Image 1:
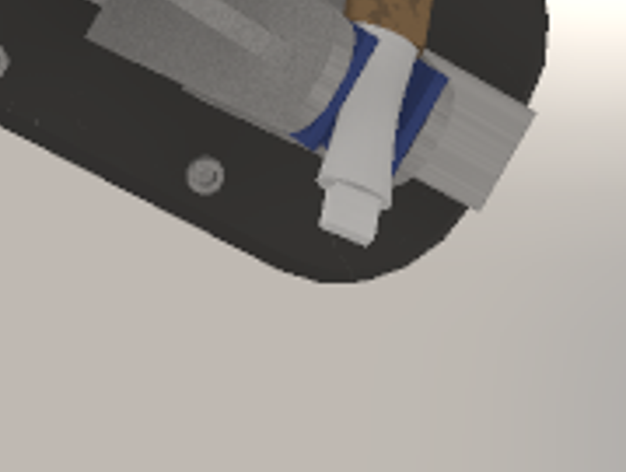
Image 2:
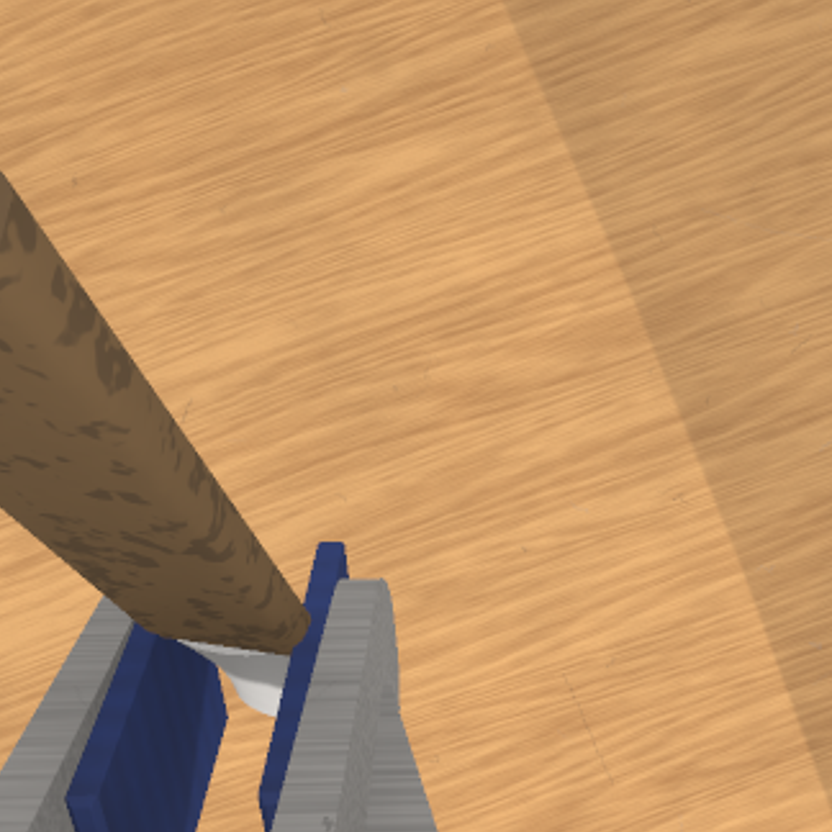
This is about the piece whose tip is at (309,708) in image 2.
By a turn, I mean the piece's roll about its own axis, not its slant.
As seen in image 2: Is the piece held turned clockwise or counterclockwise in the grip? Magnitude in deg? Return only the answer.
clockwise, 10°
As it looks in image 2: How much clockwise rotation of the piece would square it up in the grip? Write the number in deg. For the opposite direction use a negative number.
-10
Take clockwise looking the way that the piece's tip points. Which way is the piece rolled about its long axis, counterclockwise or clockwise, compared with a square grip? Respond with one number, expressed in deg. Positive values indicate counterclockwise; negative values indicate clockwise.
-10
